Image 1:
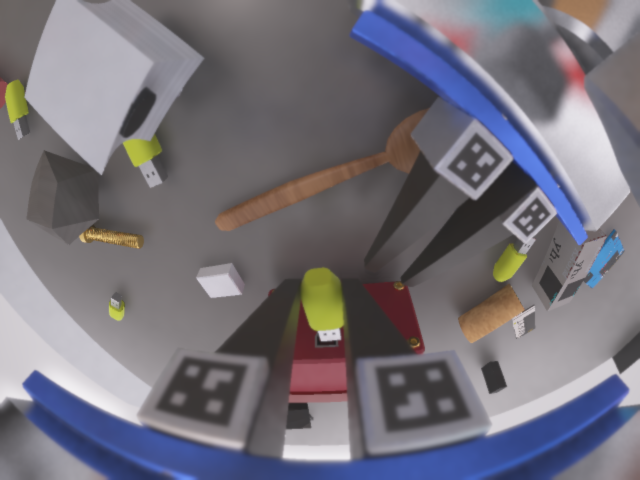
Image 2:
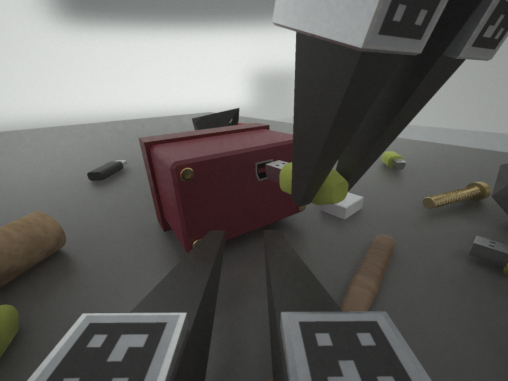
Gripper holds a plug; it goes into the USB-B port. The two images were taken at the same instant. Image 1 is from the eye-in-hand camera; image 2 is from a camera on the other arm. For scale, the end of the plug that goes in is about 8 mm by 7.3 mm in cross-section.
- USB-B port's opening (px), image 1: (326, 337)
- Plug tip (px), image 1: (330, 333)
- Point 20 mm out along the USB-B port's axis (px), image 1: (322, 312)
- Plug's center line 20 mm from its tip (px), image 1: (324, 305)
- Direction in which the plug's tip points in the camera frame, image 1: [0.12, 0.76, 0.64]
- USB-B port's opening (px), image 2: (264, 170)
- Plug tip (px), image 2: (272, 169)
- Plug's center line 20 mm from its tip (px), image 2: (305, 180)
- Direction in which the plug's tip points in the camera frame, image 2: [-0.58, -0.29, 0.76]
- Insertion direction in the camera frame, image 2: [-0.54, -0.32, 0.78]
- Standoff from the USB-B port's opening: 9.6 mm
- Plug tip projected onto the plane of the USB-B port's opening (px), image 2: (260, 164)
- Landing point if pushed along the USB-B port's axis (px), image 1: (331, 343)
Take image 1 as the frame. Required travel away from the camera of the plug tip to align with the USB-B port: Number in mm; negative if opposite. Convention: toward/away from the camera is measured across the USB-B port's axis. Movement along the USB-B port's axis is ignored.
3.4
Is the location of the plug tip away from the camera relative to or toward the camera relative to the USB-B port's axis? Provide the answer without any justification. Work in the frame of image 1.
Toward
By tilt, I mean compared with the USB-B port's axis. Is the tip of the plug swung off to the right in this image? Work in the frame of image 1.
Yes.
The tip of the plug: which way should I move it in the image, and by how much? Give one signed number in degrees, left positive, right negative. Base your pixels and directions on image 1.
3.2°
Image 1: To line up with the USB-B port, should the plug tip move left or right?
Left
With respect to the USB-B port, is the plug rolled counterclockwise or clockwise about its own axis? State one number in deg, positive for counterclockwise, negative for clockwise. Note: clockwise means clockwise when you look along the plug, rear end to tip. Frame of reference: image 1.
1.4
